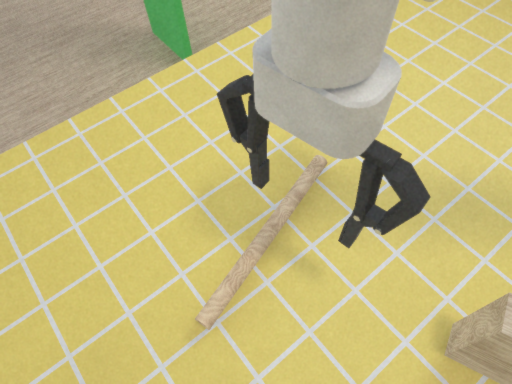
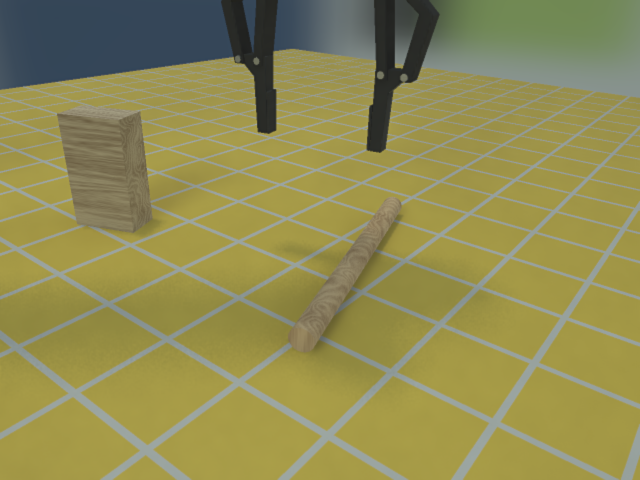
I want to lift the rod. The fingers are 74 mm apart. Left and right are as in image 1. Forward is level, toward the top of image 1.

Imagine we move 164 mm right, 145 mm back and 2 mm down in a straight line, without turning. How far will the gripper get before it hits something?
All the way
